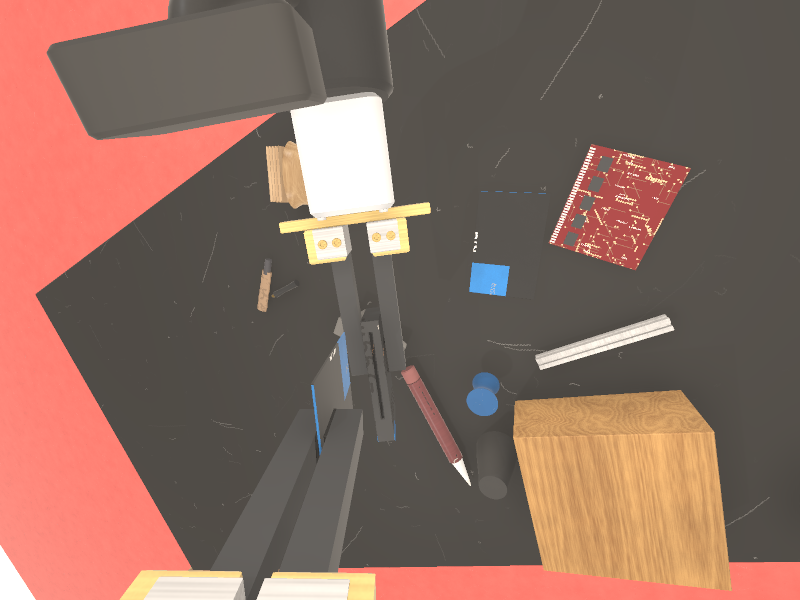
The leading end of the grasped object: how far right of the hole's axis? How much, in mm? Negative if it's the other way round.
-16.2
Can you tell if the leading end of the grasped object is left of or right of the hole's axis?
left
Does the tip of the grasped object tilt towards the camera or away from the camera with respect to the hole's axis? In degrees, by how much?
away, 4 degrees
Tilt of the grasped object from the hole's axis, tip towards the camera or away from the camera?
away
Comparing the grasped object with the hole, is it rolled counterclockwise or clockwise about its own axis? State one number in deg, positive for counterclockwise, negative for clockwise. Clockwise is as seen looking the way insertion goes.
-2
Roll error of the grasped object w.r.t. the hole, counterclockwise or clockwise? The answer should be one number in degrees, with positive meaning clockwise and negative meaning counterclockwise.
+2
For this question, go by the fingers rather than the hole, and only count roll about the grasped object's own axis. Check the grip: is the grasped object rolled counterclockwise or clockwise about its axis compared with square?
counterclockwise
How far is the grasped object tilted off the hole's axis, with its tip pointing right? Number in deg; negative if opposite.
0
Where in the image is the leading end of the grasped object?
(348, 376)
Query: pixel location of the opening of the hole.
(376, 376)
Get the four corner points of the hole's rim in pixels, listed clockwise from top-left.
(369, 334), (371, 334), (383, 417), (381, 417)
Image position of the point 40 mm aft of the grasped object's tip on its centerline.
(339, 403)
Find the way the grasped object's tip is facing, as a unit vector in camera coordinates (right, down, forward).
[-0.01, -0.12, 0.99]
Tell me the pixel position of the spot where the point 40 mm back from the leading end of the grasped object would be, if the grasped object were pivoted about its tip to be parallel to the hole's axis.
(337, 408)
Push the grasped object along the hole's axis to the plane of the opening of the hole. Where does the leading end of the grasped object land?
(349, 375)
